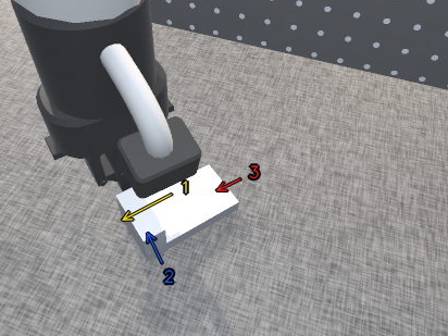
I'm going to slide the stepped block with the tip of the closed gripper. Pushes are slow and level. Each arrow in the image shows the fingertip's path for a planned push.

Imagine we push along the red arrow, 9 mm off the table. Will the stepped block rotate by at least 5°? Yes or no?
No
